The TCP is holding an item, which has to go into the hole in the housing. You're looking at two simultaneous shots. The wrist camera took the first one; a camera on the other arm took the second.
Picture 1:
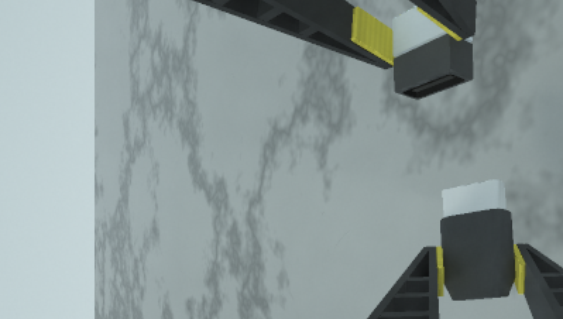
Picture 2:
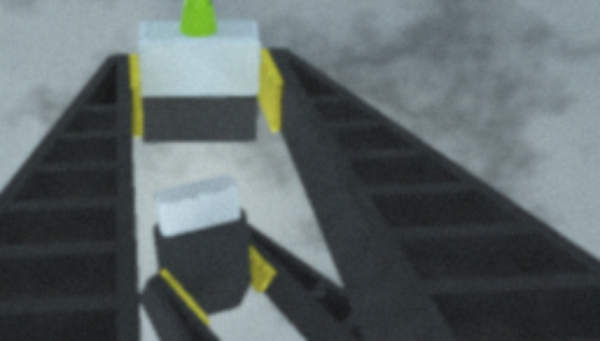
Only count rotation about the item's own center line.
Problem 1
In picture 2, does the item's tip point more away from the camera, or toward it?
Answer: Toward

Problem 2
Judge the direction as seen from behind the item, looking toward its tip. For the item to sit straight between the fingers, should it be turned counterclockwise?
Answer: No
